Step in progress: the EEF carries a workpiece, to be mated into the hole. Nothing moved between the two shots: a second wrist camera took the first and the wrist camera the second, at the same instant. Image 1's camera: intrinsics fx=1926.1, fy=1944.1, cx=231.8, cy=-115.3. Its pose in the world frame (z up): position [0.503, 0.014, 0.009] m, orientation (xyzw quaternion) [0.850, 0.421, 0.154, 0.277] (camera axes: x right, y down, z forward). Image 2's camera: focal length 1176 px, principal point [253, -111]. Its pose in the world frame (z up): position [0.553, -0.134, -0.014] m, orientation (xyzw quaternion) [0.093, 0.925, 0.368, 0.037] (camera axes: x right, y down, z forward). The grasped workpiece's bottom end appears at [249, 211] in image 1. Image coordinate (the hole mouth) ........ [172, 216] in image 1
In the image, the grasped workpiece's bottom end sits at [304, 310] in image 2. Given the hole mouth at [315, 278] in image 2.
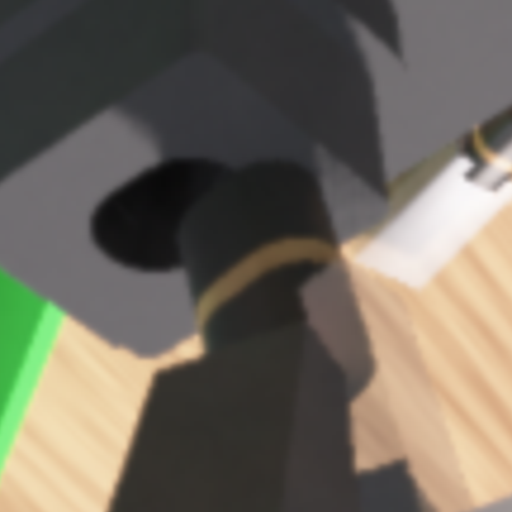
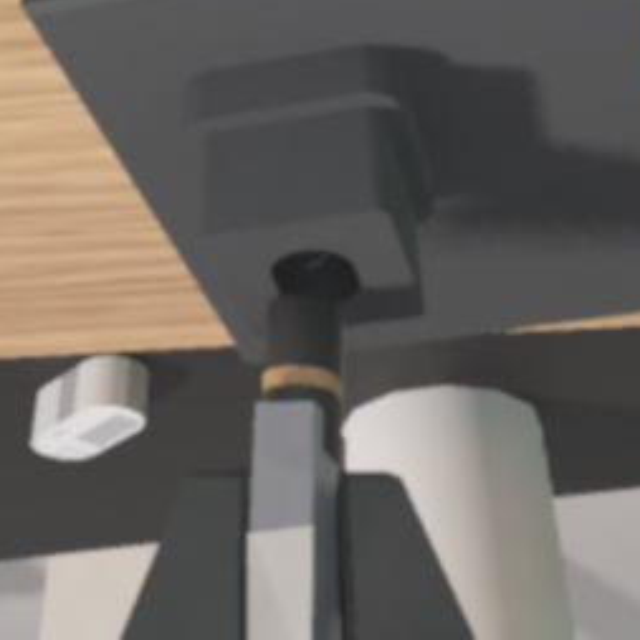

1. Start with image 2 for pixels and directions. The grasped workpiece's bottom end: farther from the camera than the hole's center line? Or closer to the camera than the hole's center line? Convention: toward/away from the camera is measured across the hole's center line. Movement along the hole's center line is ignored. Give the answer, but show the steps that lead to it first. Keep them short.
Image 2: tip at [304, 310], hole at [315, 278]
Image 1: tip at [249, 211], hole at [172, 216]
Let g be the gap along the axis, d the offset away from image 2's camera, and s the offset to the right in image 2
s ≈ -1.1 mm
In image 2 it looks 2.8 mm out along the axis: 0.88 g + 0.48 d = 2.8
In image 1 it looks 4.4 mm across the axis (right is positive): 0.87 d - 0.49 s = 4.4
Solving: g = 0.8 mm, d = 4.4 mm
So: farther

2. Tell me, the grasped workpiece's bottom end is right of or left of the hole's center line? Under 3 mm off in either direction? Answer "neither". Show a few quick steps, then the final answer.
Tip at [304, 310], hole at [315, 278]
Gap along the axis ≈ 0.8 mm
Pushed straight in, it lands at [304, 302]
Its miss has a component of 12.3 px left
Scale that way ≈ 10.83 px/mm
Offset = 12.3 / 10.83 = 1.1 mm
So: neither

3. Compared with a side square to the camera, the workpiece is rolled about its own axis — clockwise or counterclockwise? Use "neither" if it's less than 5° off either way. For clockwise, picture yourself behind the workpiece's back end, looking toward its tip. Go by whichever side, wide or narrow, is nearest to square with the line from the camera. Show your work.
Across its tip, its midline runs from [273, 311] to [336, 308]
Square to the camera, that would run from [271, 309] to [337, 311]
So it's rolled about 14° counterclockwise
So: counterclockwise

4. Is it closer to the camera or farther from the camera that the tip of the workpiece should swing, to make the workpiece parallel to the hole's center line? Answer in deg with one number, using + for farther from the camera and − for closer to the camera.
8

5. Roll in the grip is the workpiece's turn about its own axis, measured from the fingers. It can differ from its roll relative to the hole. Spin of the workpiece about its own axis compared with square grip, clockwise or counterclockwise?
counterclockwise
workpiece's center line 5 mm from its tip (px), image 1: [267, 277]
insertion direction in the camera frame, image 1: [-0.03, -0.60, 0.80]
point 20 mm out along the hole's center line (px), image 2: [325, 514]
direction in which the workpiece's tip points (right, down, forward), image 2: [0.05, -0.79, 0.62]
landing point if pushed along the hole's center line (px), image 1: [249, 201]

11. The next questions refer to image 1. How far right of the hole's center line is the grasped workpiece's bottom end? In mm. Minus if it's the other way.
4.4

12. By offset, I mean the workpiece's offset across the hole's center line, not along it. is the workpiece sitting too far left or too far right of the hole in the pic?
too far right

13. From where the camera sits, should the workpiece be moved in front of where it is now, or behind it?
behind

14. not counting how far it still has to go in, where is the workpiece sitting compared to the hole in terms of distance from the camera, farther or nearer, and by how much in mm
nearer, 1.0 mm
